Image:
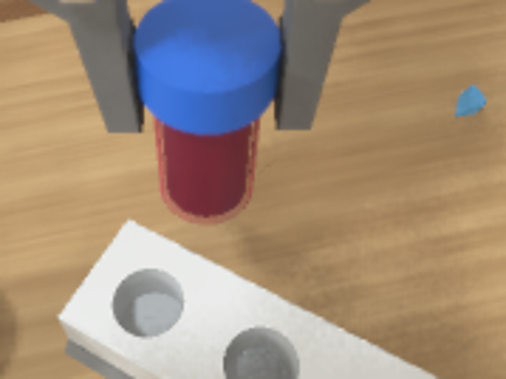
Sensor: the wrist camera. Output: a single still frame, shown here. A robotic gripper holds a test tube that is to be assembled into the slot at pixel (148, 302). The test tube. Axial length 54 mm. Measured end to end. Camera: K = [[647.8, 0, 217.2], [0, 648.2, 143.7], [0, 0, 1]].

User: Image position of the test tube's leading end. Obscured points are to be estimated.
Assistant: [206, 186]
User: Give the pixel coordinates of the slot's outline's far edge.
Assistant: [145, 268]
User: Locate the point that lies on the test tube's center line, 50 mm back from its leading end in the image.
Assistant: [207, 53]
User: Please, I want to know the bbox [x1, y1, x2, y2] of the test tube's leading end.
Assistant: [165, 153, 247, 222]
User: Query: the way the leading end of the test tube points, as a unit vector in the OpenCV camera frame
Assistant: [-0.02, 0.61, 0.79]
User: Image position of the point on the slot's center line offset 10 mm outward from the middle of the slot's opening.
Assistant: [145, 291]
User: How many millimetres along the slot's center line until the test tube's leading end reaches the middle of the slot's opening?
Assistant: Unclear at this size: roughly 69 to 95 mm. A closer look would settle it.
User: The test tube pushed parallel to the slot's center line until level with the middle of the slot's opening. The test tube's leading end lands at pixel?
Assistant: [209, 298]
